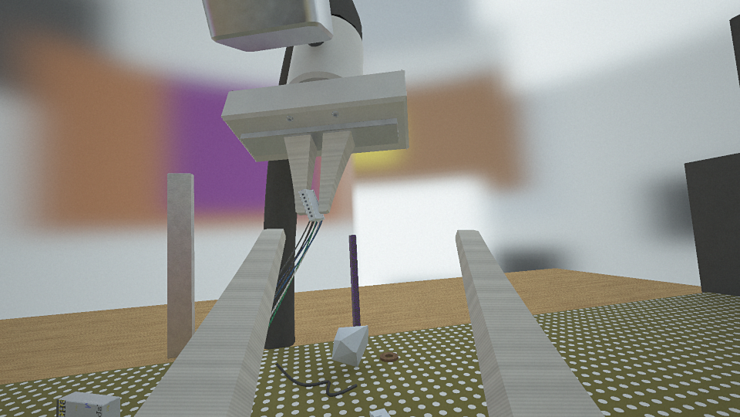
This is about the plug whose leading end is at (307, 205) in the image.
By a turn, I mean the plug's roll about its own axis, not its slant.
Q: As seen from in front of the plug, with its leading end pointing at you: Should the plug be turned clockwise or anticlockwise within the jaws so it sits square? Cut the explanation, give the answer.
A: clockwise

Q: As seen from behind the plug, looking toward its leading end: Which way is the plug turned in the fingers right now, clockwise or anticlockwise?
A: clockwise
